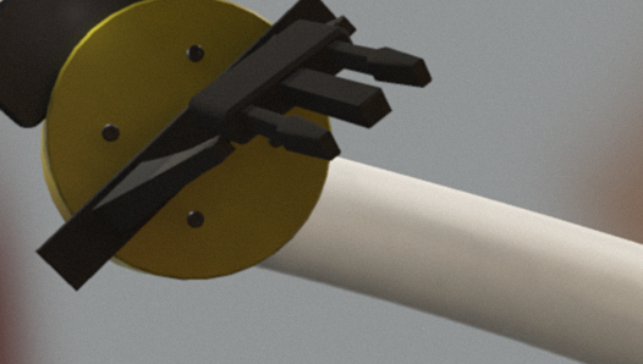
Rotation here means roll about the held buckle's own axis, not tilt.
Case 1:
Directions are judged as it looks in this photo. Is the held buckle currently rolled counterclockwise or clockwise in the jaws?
Clockwise

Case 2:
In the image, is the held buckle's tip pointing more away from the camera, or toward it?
Toward

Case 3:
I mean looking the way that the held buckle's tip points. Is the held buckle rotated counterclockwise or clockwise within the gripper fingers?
Counterclockwise

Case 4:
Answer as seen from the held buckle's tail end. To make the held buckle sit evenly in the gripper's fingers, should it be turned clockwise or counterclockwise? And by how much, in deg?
Clockwise, 8 degrees

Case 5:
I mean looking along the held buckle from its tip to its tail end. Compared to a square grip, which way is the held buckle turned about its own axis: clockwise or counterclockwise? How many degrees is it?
Clockwise, 8 degrees
